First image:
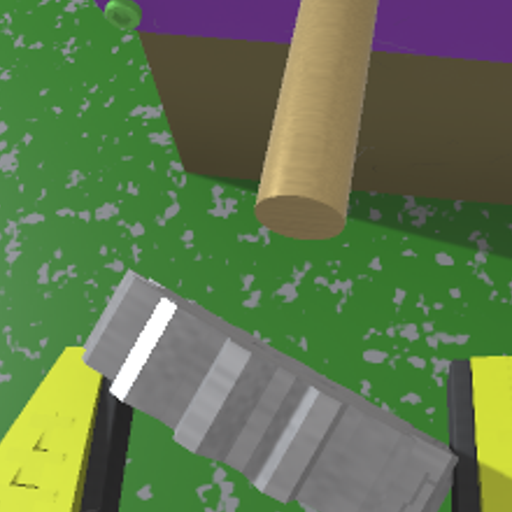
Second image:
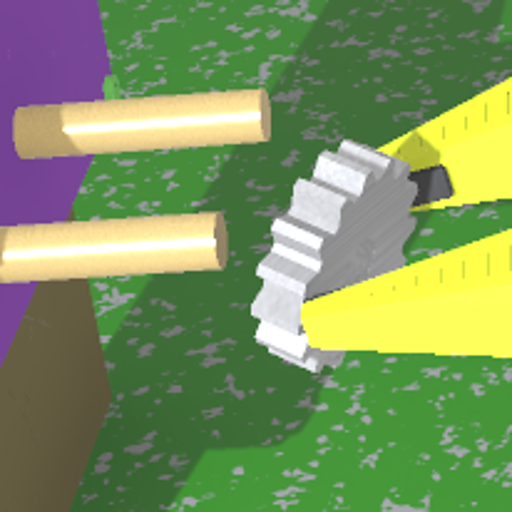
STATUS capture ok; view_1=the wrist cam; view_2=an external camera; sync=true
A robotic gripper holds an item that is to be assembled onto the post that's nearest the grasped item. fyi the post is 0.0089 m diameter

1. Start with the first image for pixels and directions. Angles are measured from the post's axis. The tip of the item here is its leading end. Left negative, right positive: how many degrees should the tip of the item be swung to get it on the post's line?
-20°
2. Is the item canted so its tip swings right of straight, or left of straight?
Right
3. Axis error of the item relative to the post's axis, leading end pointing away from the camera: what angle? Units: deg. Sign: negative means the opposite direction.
-20
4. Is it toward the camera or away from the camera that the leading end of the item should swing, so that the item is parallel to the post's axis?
Away
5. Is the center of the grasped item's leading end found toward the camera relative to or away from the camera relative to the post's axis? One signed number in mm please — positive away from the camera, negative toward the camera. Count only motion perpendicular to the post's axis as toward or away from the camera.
2.6
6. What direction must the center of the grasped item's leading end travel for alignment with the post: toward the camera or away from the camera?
Toward
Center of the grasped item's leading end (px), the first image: (295, 366)
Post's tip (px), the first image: (299, 218)
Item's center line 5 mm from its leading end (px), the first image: (269, 413)
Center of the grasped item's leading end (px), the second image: (313, 245)
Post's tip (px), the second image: (221, 240)
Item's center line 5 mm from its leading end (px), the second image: (340, 257)
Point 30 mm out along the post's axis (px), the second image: (410, 227)
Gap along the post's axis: 14.0 mm
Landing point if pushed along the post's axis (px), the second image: (225, 251)
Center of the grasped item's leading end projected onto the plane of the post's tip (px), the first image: (317, 234)
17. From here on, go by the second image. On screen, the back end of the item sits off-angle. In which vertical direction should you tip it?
Up
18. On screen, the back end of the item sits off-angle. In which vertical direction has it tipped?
Down
